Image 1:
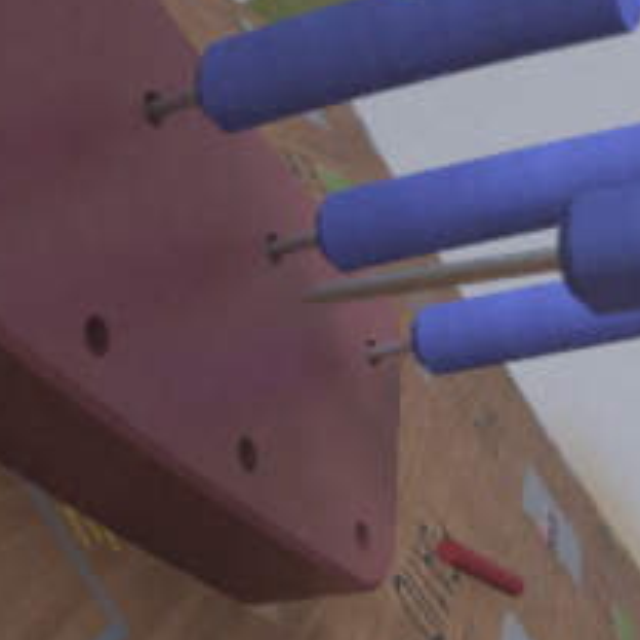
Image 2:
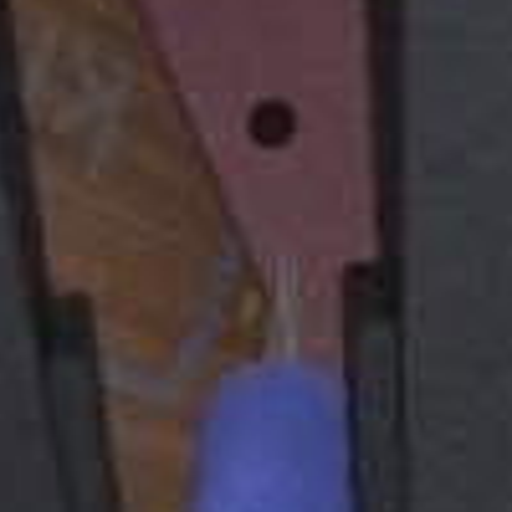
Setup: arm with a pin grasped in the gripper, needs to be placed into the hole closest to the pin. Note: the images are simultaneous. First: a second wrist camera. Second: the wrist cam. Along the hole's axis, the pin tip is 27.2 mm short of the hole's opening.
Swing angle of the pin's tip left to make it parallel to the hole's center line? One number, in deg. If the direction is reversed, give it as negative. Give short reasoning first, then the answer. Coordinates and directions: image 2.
Tip at [288, 250]
30 mm back along its center line: [278, 423]
If it were straight, that would be at [318, 422]
The difference has a component of 39.4 px left
At about 14.61 px/mm, that's 39.4 / 14.61 = 2.7 mm
Its back end leans asin(2.7 / 30) = 5° that way, so its tip points right
Answer: 5
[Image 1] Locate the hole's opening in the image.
[97, 336]
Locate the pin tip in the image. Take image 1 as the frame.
[298, 298]
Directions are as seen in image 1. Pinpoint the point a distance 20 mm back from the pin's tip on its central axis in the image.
[472, 271]
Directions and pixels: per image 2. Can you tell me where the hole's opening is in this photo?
[273, 124]
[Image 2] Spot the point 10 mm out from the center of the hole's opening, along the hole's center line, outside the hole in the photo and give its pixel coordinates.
[280, 163]
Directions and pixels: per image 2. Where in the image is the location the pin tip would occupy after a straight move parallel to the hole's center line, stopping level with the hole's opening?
[267, 133]
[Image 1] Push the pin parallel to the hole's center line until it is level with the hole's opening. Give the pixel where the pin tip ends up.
[99, 345]
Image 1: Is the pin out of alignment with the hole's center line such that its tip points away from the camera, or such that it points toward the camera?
away
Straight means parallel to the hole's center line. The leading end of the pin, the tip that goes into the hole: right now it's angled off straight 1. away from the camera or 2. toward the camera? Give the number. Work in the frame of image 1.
1
